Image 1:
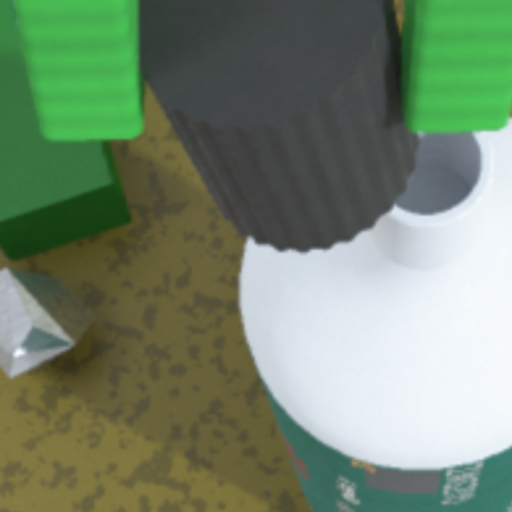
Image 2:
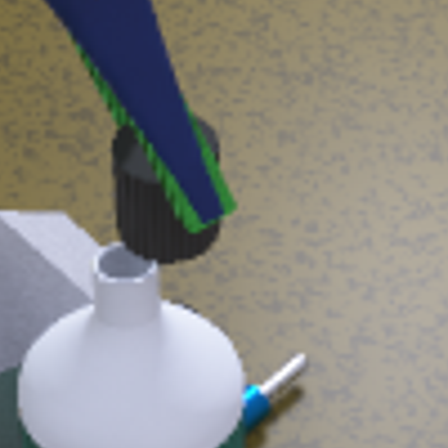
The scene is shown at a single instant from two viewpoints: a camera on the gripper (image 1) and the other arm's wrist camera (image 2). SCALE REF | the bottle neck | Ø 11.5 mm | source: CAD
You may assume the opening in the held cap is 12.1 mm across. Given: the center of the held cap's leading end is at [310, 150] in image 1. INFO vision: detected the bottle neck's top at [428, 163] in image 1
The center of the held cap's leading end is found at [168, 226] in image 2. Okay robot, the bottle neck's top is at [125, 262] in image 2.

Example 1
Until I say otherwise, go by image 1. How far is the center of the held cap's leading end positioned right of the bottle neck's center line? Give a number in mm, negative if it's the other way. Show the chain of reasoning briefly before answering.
Lower end at [310, 150], bottle neck at [428, 163]
Gap along the axis ≈ 13.2 mm
Pushed straight on, it lands at [321, 222]
Its miss has a component of 109.6 px left
Scale that way ≈ 11.4 px/mm
Offset = 109.6 / 11.4 = 9.6 mm
Final answer: -9.6

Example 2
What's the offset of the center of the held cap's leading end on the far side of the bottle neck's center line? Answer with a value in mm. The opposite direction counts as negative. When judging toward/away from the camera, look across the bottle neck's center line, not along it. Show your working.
Image 1: lower end at [310, 150], bottle neck at [428, 163]
Image 2: lower end at [168, 226], bottle neck at [125, 262]
Let g be the gap along the axis, d the offset away from image 1's camera, and s the offset to the right in image 1
s ≈ -9.6 mm
In image 1 it looks 1.0 mm out along the axis: 0.44 g + 0.89 d + 0.08 s = 1.0
In image 2 it looks 5.5 mm out along the axis: 0.78 g - 0.2 d + 0.59 s = 5.5
Solving: g = 13.2 mm, d = -4.5 mm
Final answer: -4.5

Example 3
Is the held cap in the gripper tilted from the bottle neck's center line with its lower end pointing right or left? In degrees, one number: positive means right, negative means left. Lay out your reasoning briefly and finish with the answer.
Lower end at [310, 150]
10 mm back along its center line: [283, 77]
If it were straight, that would be at [300, 82]
The difference has a component of 17.0 px left
At about 14.24 px/mm, that's 17.0 / 14.24 = 1.2 mm
Its top leans asin(1.2 / 10) = 7° that way, so its lower end points right
Final answer: 7

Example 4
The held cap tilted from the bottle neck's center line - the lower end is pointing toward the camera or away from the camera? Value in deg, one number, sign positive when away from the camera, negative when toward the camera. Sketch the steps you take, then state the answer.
If it were straight, the held cap would be seen about 27° from end-on
It's seen about 31° from end-on
Its top leans 31 - 27 = 4° away from the camera, so its lower end points toward the camera
Final answer: -4
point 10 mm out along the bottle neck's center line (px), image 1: [431, 105]
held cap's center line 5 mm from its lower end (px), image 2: [167, 204]
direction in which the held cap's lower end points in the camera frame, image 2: [0.08, 0.60, 0.79]
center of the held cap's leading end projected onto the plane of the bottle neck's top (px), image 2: [170, 289]
